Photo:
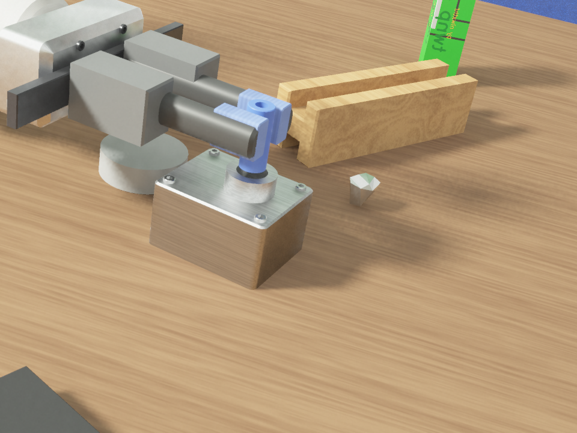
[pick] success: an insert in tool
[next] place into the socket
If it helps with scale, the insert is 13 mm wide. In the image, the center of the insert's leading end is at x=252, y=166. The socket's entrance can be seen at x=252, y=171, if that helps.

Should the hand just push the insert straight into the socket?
Yes. It's lined up and straight, so push it straight in.
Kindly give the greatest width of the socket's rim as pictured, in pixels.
32 px
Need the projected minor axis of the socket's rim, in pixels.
15 px
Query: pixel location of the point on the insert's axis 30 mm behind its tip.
x=261, y=108
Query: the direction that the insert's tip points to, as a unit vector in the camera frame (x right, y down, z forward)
[-0.16, 0.85, 0.50]
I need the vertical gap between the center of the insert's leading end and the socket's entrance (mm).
2.2 mm
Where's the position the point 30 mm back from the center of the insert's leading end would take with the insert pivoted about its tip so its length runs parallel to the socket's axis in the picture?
x=261, y=108
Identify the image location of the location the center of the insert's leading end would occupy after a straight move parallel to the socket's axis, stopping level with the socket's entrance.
x=251, y=170
